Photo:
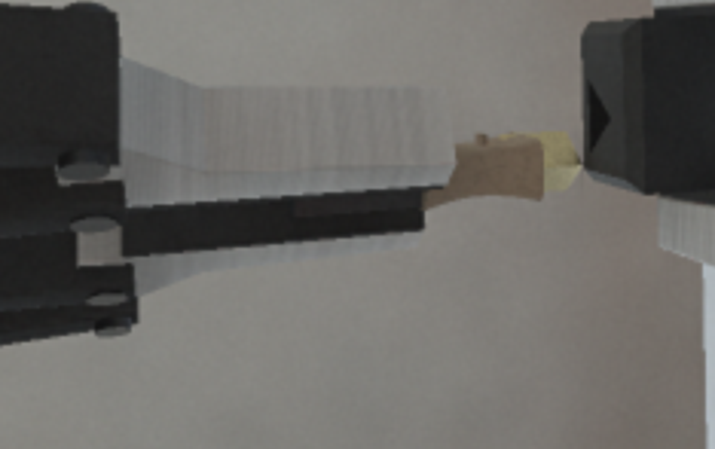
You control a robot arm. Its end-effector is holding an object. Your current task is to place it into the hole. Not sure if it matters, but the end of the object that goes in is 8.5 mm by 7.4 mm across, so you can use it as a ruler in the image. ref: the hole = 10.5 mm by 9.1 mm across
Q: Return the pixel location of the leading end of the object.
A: [572, 161]
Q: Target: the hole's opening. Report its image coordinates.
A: [596, 117]
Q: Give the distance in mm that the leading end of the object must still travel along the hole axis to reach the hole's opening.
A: 1.3 mm
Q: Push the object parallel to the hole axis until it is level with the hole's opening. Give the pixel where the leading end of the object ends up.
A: [581, 161]
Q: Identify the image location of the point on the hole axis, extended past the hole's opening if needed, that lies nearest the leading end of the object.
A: [587, 117]
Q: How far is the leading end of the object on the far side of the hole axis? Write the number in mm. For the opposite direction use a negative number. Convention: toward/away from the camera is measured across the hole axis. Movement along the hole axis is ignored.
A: 7.6
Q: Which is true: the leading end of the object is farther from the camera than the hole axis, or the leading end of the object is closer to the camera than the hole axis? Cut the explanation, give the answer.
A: farther
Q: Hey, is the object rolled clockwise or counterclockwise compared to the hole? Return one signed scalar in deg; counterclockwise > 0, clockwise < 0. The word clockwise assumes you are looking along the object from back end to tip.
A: -1
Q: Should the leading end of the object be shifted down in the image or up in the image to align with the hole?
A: up
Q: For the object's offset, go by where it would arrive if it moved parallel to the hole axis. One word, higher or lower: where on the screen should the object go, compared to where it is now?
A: higher
